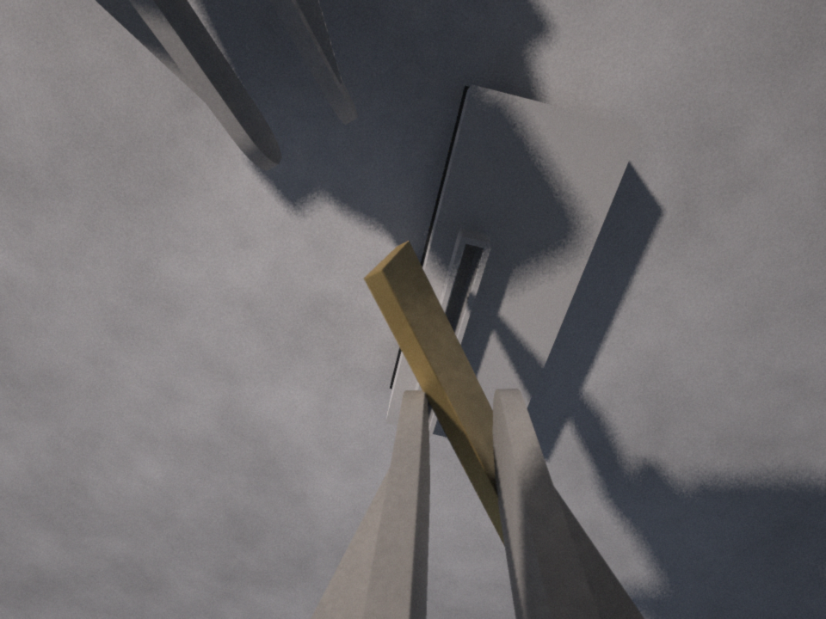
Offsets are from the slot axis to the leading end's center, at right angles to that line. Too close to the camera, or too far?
Too close.

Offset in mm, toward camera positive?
9 mm

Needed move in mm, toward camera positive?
-9 mm

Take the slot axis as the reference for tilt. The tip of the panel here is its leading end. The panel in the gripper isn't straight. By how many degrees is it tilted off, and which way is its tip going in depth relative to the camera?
7.6°, tip away from the camera

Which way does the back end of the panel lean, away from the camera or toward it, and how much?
Toward the camera, 7.6 degrees.

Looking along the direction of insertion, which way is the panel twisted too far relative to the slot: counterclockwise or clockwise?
counterclockwise

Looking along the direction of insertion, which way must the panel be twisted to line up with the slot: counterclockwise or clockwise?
clockwise

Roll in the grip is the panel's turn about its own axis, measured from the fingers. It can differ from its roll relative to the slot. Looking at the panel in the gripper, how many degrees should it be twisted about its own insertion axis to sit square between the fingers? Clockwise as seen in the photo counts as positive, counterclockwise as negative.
23.6°

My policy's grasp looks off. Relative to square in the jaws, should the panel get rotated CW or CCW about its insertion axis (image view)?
CW

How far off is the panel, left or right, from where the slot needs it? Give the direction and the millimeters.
4 mm right

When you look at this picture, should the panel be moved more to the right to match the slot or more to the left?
left

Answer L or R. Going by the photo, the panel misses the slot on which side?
R

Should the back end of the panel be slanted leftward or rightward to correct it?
It should be slanted rightward.

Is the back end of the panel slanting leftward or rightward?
It slants leftward.

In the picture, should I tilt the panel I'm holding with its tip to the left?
Yes
